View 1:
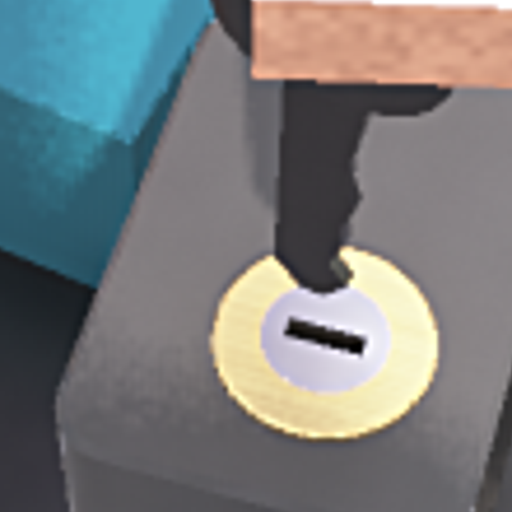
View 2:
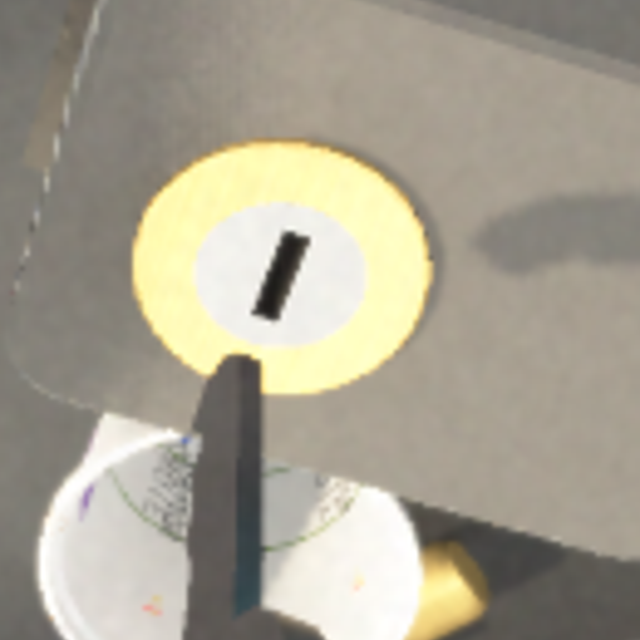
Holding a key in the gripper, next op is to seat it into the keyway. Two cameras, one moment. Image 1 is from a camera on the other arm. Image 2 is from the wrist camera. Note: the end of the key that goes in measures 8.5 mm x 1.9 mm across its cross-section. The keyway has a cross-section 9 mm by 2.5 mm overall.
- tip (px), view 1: (314, 284)
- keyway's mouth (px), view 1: (325, 336)
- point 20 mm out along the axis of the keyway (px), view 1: (336, 232)
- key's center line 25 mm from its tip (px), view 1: (328, 124)
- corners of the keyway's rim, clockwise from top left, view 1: (289, 317), (367, 338), (361, 356), (283, 335)
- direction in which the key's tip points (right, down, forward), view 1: [-0.01, 0.48, 0.88]
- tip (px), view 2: (226, 373)
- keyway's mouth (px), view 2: (280, 276)
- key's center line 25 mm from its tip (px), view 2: (218, 619)
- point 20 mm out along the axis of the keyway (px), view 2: (275, 428)
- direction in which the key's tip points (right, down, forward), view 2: [0.04, -0.44, 0.90]
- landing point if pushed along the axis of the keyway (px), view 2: (235, 254)
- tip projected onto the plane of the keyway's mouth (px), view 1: (307, 366)
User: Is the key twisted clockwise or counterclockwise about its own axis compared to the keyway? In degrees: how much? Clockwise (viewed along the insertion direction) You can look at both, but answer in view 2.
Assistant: clockwise, 9.4°
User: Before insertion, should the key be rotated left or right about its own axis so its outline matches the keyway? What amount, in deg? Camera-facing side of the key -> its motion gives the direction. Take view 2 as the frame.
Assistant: left, 9.4°
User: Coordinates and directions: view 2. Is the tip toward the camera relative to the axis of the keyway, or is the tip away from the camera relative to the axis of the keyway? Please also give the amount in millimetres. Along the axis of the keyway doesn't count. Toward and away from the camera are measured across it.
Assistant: toward, 1.9 mm
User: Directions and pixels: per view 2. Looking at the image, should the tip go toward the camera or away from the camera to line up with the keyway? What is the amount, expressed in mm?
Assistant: away, 1.9 mm
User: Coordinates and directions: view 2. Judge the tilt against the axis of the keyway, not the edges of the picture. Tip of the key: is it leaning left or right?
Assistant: Left.
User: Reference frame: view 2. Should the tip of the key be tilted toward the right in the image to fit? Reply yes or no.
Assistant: yes
